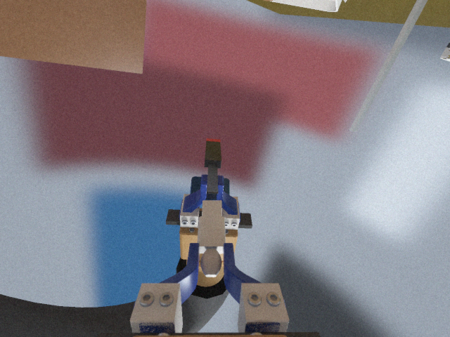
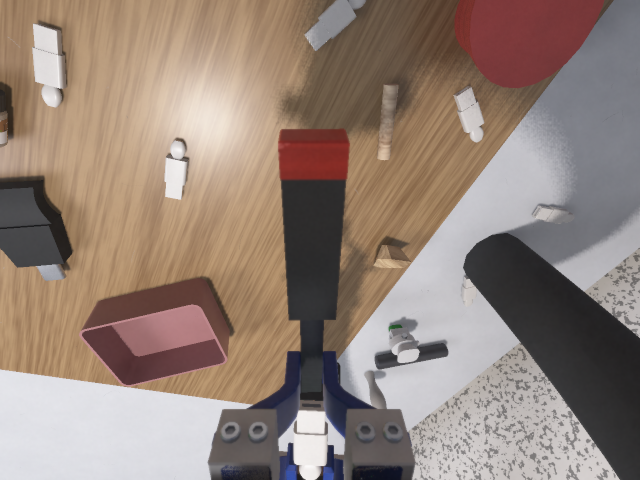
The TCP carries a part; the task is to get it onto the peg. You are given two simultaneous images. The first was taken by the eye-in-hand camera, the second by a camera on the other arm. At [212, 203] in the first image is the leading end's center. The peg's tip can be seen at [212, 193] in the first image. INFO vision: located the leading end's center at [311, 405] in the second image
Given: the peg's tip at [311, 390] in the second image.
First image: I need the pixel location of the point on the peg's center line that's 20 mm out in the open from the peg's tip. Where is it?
[212, 208]
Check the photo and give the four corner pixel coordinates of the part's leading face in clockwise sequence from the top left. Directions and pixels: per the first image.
[202, 200], [221, 200], [221, 206], [202, 205]
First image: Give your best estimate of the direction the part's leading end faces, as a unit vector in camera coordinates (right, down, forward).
[-0.01, -0.65, 0.76]
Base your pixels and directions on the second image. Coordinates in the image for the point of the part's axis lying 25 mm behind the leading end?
[310, 440]
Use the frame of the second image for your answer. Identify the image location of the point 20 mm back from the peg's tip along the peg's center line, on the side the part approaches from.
[311, 411]
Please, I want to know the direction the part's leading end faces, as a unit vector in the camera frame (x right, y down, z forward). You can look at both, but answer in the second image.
[0.01, -0.93, -0.36]
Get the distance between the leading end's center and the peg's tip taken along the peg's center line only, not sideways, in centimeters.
1.38
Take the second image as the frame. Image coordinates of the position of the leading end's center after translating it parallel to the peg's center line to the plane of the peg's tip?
[311, 390]
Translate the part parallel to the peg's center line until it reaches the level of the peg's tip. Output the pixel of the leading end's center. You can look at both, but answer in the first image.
[212, 193]
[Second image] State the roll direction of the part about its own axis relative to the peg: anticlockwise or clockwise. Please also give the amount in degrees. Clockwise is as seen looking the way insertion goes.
4° anticlockwise
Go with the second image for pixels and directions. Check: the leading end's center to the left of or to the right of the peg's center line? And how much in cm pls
0.01 cm right
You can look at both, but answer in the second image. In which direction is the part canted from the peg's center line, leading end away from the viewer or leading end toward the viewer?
Away
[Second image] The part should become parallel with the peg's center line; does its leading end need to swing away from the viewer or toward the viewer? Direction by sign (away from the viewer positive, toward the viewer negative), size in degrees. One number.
-15
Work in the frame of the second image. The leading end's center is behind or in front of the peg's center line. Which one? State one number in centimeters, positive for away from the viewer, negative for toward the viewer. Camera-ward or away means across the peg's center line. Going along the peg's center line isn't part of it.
0.00
